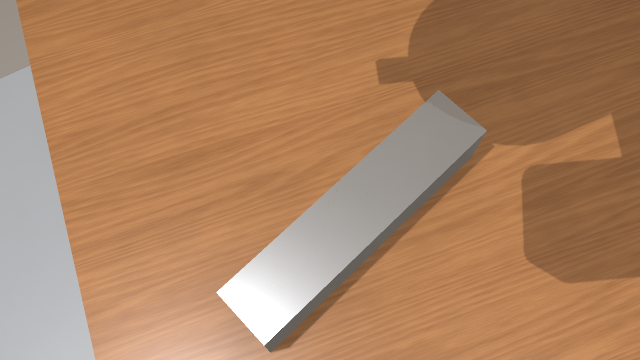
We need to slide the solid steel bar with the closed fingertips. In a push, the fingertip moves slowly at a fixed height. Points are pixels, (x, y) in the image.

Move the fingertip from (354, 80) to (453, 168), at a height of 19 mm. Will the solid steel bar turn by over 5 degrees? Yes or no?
Yes
